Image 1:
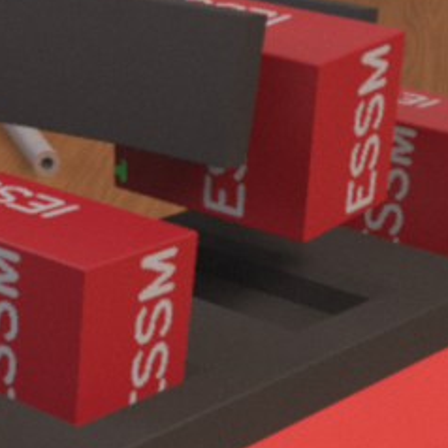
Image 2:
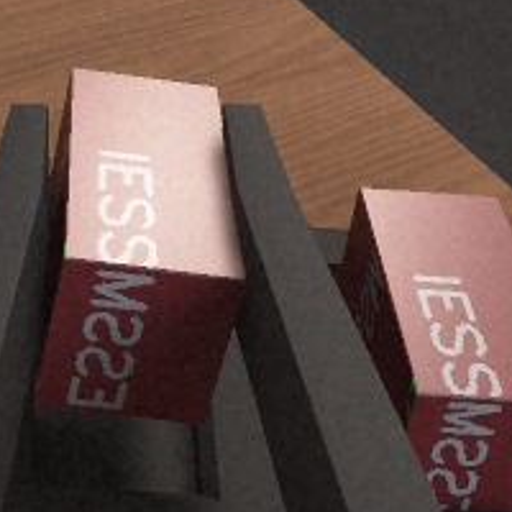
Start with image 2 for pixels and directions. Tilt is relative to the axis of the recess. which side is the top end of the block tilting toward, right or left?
right
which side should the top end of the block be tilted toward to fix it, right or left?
left
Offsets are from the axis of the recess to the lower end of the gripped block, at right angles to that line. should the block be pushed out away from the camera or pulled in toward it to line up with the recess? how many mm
pushed out away from the camera, 0.9 mm
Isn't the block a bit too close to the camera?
Yes
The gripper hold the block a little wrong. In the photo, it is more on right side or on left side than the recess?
Left side
